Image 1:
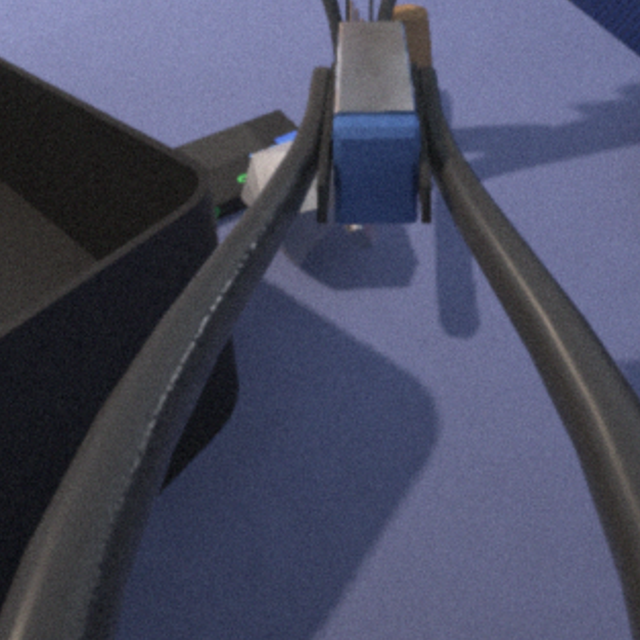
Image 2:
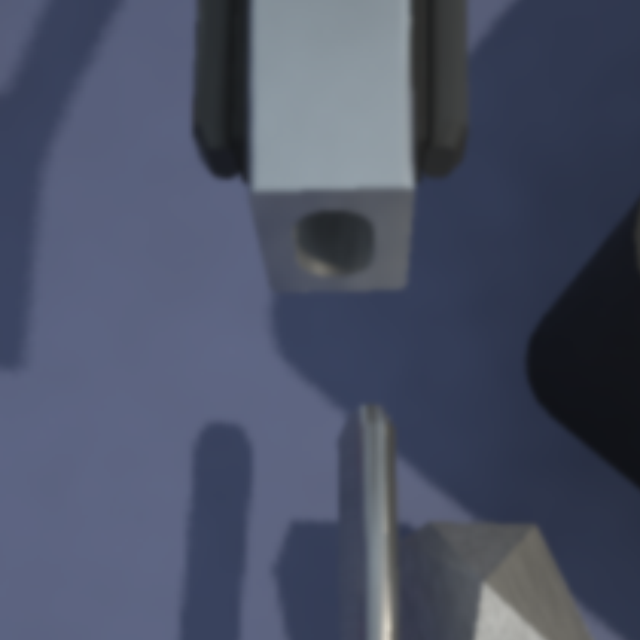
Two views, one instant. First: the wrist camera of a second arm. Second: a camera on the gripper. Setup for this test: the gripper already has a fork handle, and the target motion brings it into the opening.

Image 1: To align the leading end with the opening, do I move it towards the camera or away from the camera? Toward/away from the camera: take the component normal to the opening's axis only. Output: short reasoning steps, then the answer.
Image 1: leading end at [360, 239], opening at [371, 60]
Image 2: leading end at [365, 411], opening at [334, 245]
Let g be the gap along the axis, d the offset away from image 1's camera, and s the offset to the right in image 1
s ≈ -3.7 mm
In image 1 it looks -47.0 mm out along the axis: 0.51 g - 0.86 d - 0.02 s = -47.0
In image 2 it looks 25.5 mm out along the axis: 0.89 g + 0.46 d + 0.01 s = 25.5
Solving: g = 0.3 mm, d = 54.9 mm
=> Towards

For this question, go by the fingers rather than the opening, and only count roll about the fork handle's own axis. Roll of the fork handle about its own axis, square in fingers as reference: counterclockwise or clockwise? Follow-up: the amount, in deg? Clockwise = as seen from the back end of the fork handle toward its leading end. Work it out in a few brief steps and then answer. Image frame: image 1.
Across its leading end, its midline runs from [354, 242] to [367, 236]
Square in the fingers, that would run from [353, 239] to [368, 239]
So it's rolled about 28° clockwise
=> Clockwise, 28°

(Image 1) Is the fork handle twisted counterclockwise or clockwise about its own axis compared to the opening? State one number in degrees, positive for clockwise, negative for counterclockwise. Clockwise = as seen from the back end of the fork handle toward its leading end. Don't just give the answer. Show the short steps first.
Across its leading end, its midline runs from [354, 242] to [367, 236]
Matched to the opening, that would run from [353, 239] to [368, 239]
So it's rolled about 28° clockwise
=> 28

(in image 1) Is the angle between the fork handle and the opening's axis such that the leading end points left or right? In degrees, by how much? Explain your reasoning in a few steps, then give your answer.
Leading end at [360, 239]
50 mm back along its center line: [360, 125]
If it were straight, that would be at [360, 124]
The difference has a component of 0.0 px left
At about 2.86 px/mm, that's 0.0 / 2.86 = 0.0 mm
Its back end leans asin(0.0 / 50) = 0° that way
=> 0°

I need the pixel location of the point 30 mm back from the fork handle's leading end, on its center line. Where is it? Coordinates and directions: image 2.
[368, 594]

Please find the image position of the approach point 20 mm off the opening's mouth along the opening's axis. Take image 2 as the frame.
[336, 431]

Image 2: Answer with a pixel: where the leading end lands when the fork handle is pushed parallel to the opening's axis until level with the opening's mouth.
[365, 410]

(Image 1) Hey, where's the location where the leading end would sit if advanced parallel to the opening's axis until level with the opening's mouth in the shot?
[360, 239]

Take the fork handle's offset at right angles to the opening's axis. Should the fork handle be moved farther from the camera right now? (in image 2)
No

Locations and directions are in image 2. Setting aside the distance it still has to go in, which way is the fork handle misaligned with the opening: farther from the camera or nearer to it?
Farther
